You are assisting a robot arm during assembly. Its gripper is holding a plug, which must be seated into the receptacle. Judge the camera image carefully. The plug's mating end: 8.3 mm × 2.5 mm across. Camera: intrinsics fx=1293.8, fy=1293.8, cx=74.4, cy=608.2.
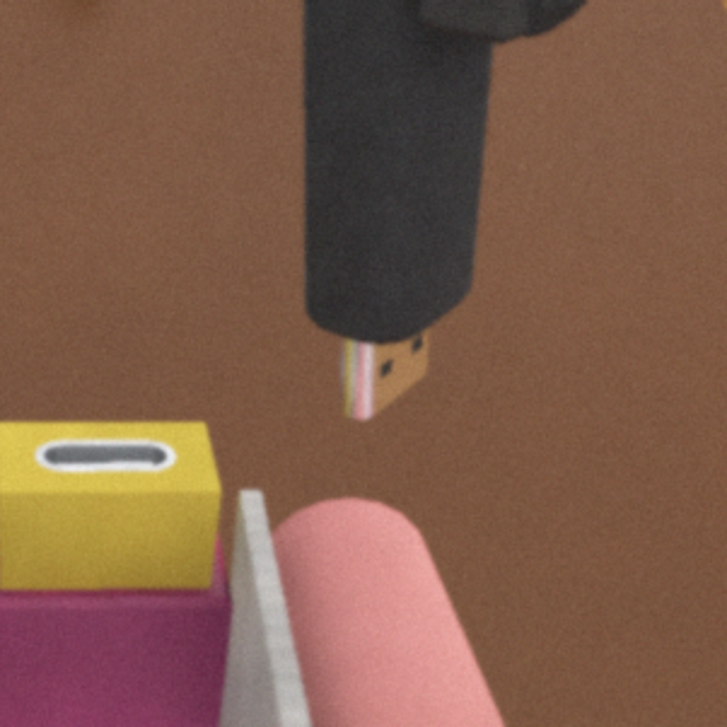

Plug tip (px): [384, 392]
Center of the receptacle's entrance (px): [105, 456]
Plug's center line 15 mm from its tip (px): [393, 187]
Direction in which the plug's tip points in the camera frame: [0.12, 0.74, 0.66]
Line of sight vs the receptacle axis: 58 degrees
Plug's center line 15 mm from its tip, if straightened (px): [425, 180]
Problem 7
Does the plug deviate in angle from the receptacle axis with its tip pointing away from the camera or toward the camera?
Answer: Away
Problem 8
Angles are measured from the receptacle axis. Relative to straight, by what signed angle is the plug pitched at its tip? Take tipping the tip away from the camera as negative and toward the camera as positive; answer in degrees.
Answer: -5°
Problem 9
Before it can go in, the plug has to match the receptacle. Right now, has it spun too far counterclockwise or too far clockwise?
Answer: counterclockwise
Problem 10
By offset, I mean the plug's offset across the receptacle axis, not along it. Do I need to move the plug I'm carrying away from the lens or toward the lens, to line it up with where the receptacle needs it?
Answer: I need to move it toward the lens.
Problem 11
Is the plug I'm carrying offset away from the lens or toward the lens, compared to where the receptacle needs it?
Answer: It's offset away from the lens.
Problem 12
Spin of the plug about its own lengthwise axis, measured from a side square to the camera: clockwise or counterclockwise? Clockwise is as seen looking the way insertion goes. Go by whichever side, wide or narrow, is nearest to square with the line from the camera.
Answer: Clockwise
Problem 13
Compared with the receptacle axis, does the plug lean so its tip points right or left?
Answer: Right
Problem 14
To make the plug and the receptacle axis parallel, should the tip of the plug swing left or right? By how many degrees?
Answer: Left, 8 degrees
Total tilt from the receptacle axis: 9 degrees
